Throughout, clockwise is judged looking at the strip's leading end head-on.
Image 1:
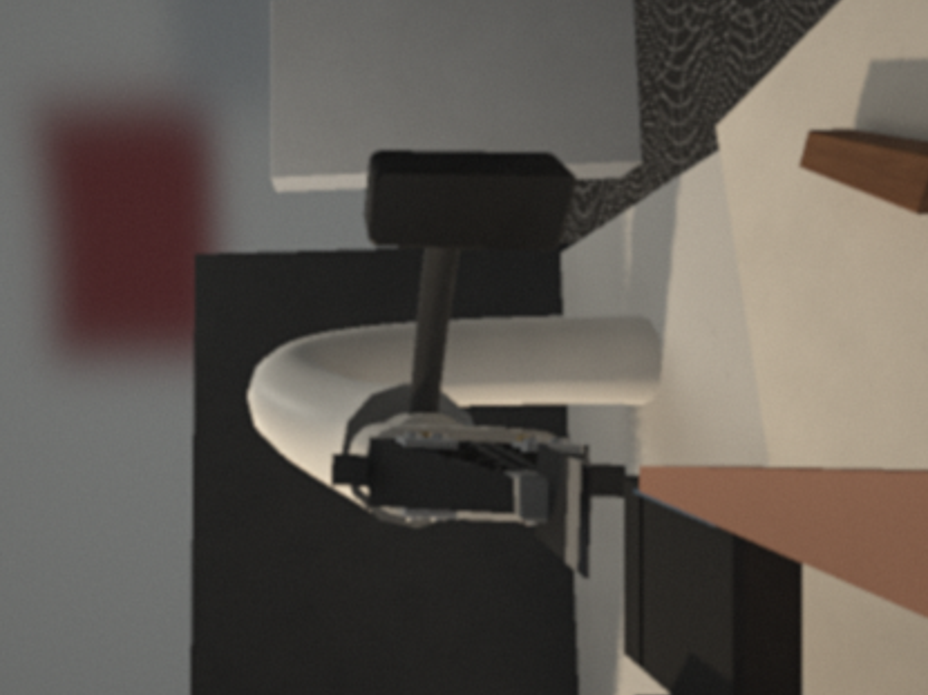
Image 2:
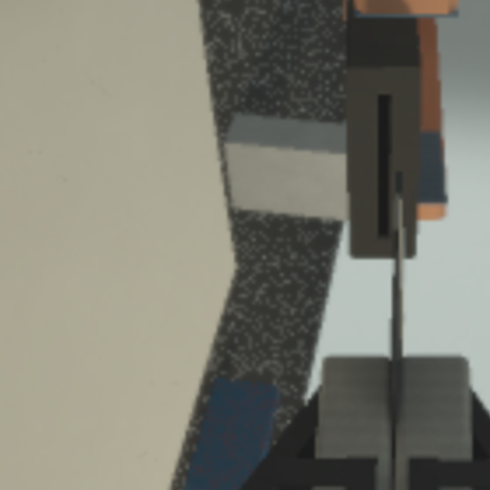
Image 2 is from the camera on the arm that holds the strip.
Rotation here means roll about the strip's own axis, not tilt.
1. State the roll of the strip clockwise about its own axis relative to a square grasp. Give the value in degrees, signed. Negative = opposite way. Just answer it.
0.0
